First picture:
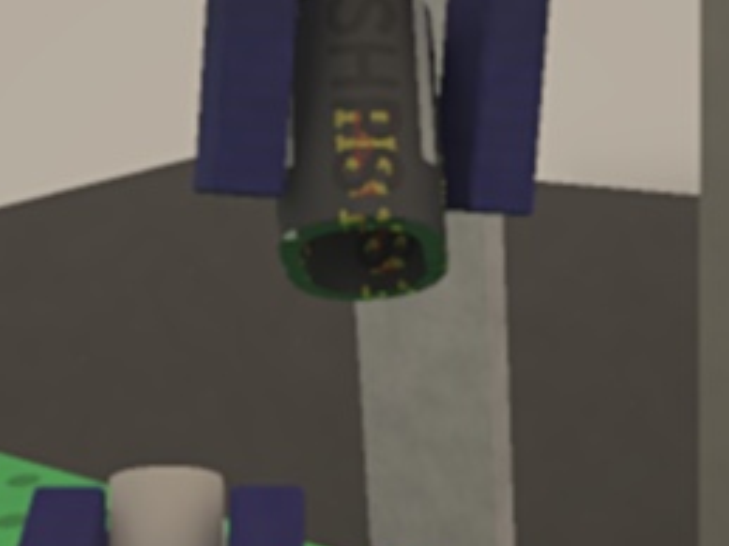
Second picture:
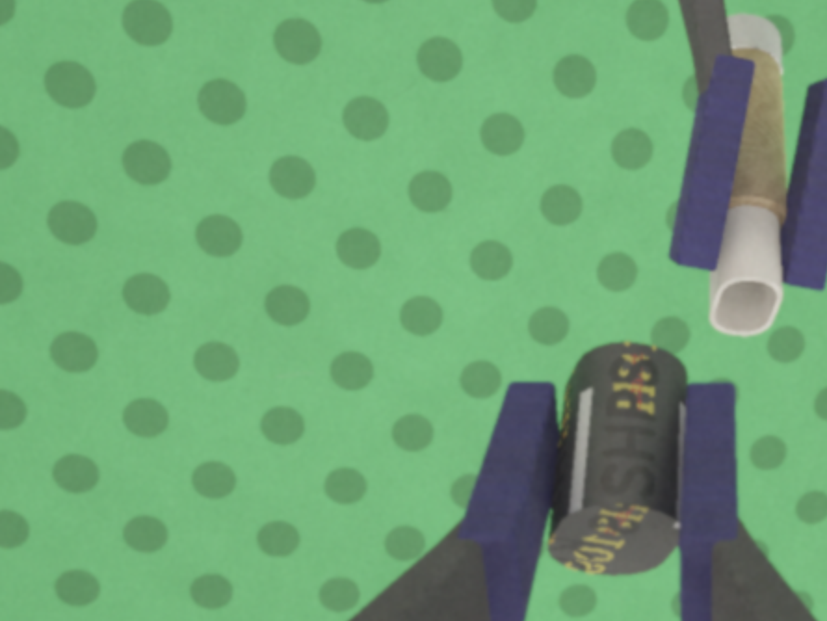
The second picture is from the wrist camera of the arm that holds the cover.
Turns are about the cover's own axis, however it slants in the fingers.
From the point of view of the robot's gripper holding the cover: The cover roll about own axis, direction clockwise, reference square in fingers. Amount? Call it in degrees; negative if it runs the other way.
21
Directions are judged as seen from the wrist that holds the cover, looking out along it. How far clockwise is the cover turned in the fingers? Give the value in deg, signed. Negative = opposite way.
21
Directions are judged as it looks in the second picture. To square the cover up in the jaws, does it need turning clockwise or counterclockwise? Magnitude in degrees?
counterclockwise, 21 degrees
